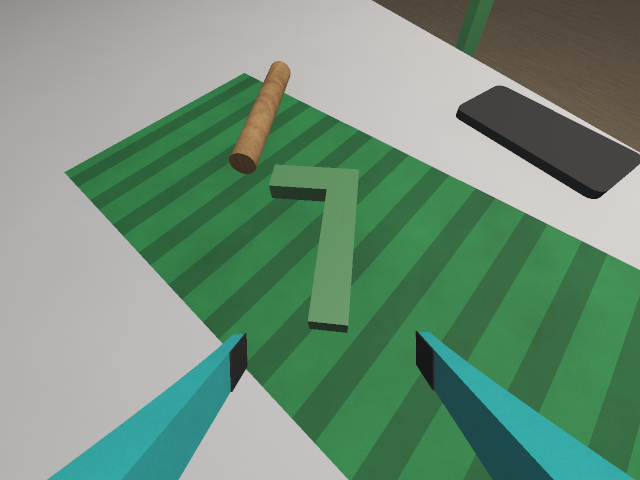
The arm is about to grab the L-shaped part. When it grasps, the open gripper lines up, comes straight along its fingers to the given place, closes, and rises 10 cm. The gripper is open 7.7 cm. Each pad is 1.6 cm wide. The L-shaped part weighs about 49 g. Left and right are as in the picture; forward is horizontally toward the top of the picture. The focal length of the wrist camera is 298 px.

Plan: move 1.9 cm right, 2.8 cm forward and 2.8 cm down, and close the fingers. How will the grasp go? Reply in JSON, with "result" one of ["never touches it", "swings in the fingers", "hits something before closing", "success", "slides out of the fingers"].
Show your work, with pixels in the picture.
Open fingertips: [297, 310] and [429, 308]
Their height above the table: 1.0 cm
Way in: clear.
The fingers overlap it by 0.9 cm from their tips.
Width at the pads: 2.3 cm
Once gripped, the pads press on it head-on.
Weight: about 49 g
Center of mass: [326, 222]
The pads can hold that.
Answer: {"result": "success"}
